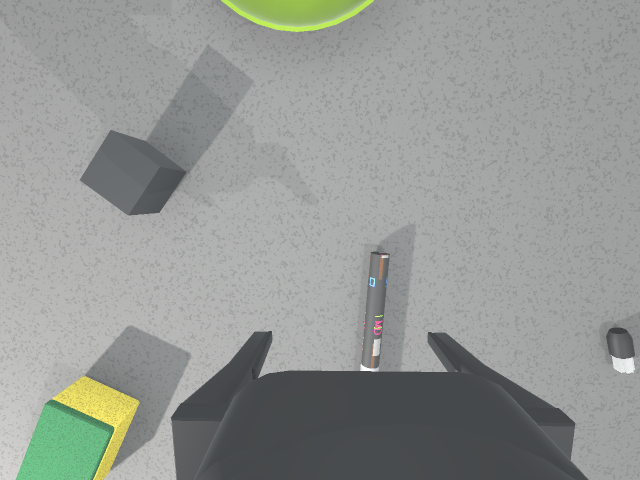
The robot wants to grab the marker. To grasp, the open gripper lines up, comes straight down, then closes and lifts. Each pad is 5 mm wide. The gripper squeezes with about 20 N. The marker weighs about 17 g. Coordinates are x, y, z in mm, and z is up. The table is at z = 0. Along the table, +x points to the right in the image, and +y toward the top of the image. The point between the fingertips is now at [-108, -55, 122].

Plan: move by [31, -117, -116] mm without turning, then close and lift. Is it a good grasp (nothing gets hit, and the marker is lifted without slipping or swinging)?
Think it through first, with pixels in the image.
Open fingertips: [333, 397] and [411, 398]
Their height above the table: 6 mm
Way in: clear.
The fingers overlap it by 10 mm from their tips.
Width at the pads: 15 mm
Once gripped, the pads press on it head-on.
Weight: about 17 g
Center of mass: [372, 332], 65 mm horizontally from the middle of where it's gripped
The pads can hold that.
Answer: Yes.
